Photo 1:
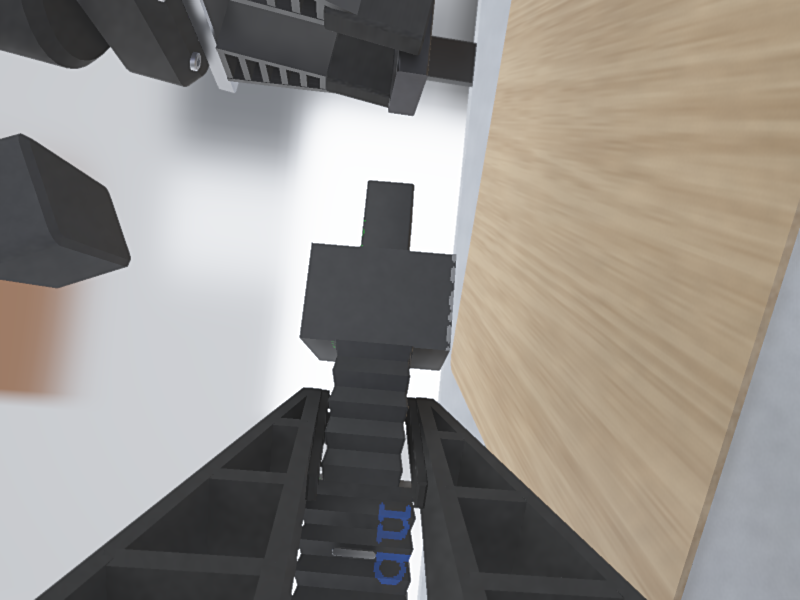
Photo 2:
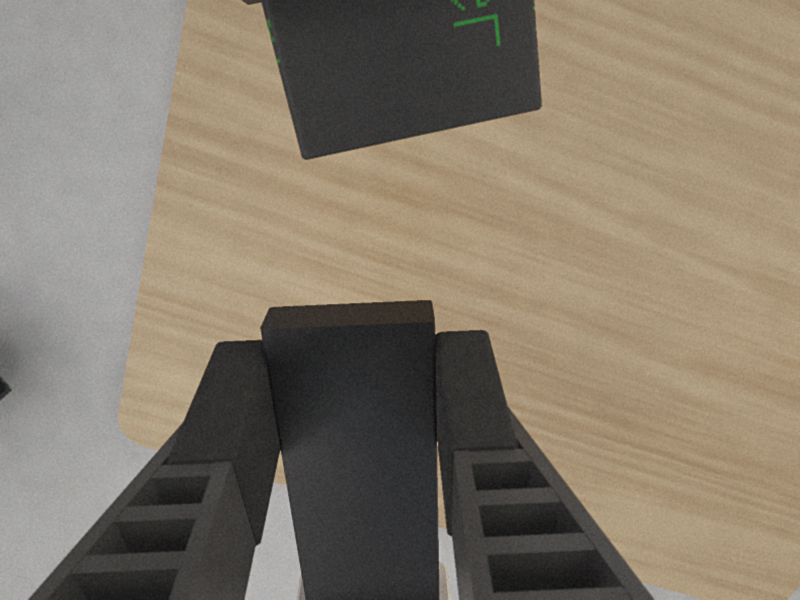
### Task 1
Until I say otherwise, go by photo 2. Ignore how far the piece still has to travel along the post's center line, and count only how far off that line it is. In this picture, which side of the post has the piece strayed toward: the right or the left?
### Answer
It has strayed toward the right.

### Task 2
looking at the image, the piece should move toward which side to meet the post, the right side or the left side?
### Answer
the left side

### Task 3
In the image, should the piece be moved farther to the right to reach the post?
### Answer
No

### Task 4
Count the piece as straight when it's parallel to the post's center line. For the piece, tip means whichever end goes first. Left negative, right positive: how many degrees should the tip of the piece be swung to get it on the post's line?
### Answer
-8°
